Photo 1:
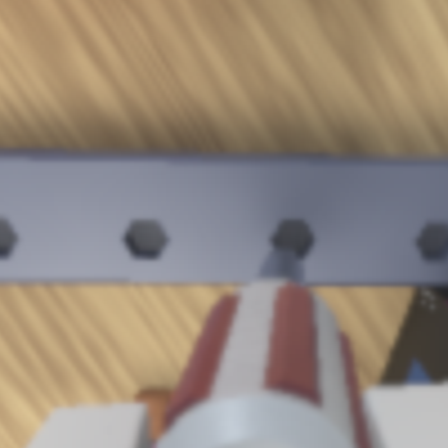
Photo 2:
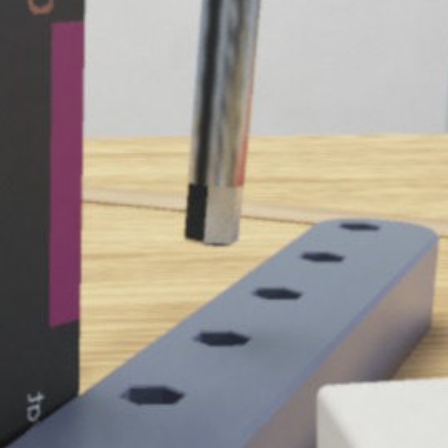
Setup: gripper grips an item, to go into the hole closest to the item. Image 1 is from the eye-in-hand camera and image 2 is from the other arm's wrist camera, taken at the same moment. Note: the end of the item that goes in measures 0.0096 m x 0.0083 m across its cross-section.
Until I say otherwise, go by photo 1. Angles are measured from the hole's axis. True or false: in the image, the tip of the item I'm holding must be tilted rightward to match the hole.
False
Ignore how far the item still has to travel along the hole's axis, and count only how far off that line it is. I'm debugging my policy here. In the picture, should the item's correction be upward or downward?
Upward
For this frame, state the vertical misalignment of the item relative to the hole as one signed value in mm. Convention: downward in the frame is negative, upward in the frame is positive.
-3.4 mm
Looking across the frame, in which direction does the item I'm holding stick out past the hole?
To the left.
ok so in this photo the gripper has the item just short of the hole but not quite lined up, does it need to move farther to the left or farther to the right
farther to the right
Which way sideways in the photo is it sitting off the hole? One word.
left
